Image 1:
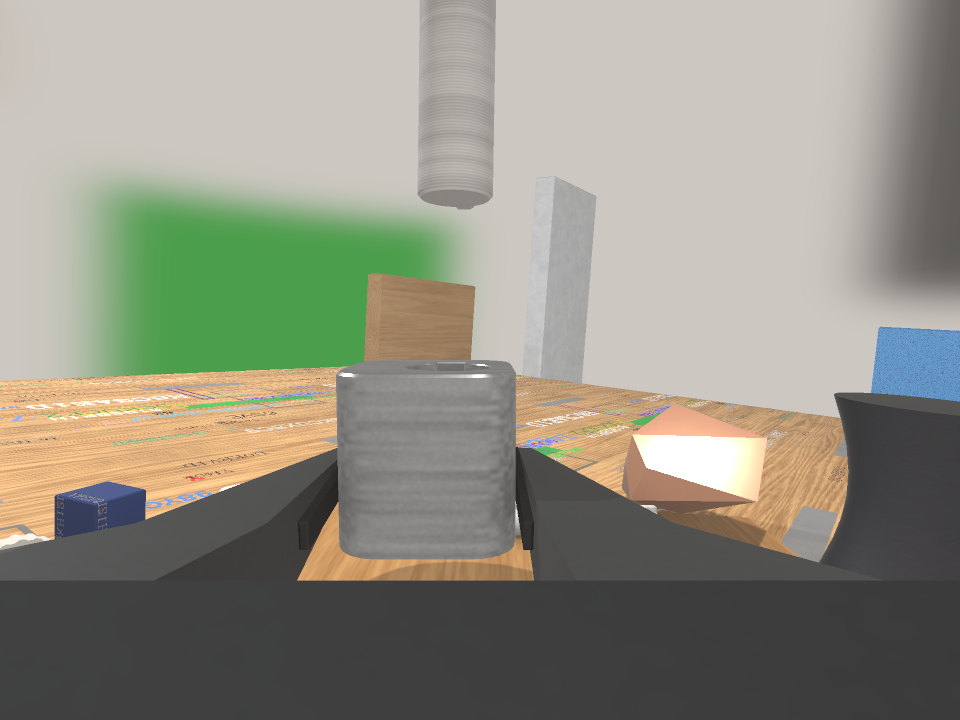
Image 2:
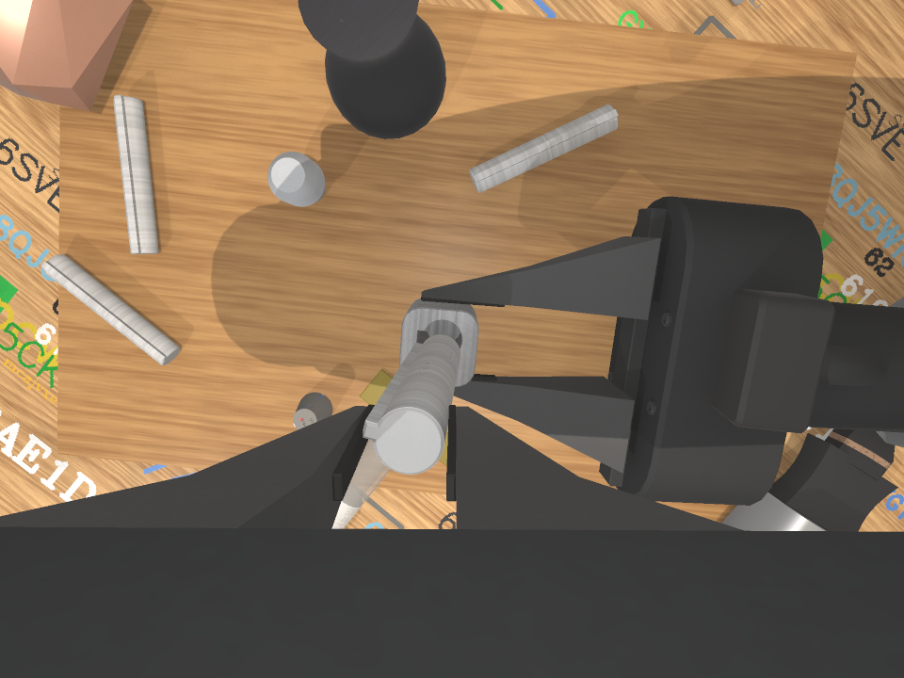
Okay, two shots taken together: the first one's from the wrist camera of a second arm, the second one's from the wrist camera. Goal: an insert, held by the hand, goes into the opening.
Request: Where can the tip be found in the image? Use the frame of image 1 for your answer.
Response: (455, 198)
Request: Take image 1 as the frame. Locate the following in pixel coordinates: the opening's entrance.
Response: (448, 366)
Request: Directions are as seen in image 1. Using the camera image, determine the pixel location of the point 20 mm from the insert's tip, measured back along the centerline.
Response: (456, 76)
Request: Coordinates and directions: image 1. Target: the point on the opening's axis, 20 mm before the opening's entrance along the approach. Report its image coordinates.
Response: (447, 247)
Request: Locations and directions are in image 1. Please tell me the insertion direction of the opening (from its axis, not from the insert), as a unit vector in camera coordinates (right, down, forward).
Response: [0.00, 1.00, 0.08]
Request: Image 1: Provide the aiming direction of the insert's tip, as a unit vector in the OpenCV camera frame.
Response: [-0.02, 1.00, 0.03]
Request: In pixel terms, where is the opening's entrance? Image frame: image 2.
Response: (442, 339)
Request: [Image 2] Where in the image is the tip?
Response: (440, 353)
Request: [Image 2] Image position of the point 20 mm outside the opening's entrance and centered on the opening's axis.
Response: (440, 352)
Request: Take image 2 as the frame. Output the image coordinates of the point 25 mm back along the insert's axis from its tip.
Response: (433, 373)
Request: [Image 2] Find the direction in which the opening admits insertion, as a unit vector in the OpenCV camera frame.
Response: [0.01, -0.20, 0.98]
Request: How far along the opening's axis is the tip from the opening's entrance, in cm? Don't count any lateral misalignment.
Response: 2.80 cm
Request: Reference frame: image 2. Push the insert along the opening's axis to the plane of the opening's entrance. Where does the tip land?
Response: (442, 336)
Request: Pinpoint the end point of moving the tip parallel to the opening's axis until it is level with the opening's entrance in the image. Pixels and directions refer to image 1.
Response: (455, 366)
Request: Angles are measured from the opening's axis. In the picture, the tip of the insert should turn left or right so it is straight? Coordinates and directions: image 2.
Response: left
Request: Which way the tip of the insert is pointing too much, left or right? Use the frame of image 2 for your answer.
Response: It points too much to the right.
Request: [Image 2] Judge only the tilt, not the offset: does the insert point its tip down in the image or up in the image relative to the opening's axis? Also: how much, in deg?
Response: 1.1 degrees down
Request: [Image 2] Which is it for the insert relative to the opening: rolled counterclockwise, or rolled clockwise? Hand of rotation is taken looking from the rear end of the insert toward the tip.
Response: Clockwise
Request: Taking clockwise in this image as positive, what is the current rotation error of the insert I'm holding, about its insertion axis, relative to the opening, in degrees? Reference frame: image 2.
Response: +10.0°
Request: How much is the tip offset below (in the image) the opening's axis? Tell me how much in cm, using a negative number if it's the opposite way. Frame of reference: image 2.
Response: -0.13
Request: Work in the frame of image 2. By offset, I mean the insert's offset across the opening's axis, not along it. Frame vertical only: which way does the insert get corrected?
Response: Toward the bottom
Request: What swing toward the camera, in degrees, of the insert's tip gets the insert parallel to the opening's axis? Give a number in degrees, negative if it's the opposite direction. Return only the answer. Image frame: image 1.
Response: -2.8
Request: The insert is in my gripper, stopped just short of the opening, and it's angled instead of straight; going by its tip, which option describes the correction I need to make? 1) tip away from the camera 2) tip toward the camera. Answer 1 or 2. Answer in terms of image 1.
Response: 1
